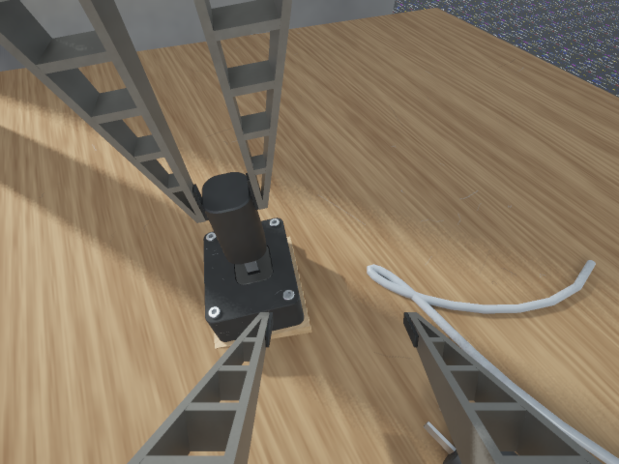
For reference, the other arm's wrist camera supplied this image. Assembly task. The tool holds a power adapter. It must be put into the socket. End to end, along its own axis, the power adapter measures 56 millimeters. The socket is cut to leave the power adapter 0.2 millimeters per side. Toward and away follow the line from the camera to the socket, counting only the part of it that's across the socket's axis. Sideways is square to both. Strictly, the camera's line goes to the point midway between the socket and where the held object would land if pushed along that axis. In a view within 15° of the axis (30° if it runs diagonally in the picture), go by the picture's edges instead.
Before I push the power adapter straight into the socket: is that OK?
Yes. It's lined up and straight, so push it straight in.
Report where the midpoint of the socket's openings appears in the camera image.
(252, 263)
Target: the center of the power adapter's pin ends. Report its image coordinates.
(251, 261)
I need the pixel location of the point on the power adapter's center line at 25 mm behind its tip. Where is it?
(241, 234)
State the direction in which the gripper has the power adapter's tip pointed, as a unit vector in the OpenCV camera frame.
[0.10, 0.64, 0.76]
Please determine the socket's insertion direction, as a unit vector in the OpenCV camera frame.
[0.10, 0.64, 0.76]
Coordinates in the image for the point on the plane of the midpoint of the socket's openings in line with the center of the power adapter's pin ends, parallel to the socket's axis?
(252, 263)
